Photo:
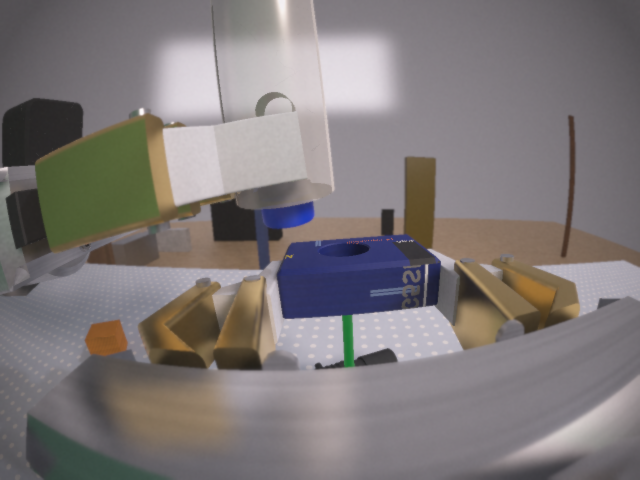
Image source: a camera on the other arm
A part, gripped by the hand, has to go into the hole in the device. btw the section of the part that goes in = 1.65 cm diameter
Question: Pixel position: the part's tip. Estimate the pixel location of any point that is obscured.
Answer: [289, 219]
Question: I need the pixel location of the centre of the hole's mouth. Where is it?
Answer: [343, 248]
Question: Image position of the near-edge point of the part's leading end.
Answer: [287, 228]
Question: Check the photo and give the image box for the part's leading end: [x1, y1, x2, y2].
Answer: [265, 211, 313, 228]
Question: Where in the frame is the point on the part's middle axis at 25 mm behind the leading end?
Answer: [277, 140]
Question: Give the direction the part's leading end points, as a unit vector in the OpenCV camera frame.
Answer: [0.11, 0.90, 0.41]
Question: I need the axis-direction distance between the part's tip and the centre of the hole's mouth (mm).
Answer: 13.0
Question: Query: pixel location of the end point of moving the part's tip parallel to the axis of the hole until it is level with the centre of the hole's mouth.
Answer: [293, 258]
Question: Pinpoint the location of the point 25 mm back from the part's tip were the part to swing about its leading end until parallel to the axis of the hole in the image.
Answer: [282, 140]
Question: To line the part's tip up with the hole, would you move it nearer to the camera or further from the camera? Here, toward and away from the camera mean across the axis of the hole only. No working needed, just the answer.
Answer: Further
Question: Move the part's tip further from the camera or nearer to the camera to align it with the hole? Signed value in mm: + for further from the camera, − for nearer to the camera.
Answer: 7.0
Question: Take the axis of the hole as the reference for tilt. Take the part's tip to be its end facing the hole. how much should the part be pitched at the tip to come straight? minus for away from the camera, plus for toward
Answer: +9°
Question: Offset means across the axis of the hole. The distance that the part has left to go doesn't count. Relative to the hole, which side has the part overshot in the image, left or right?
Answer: Left
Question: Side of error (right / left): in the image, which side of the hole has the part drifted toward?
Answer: Left
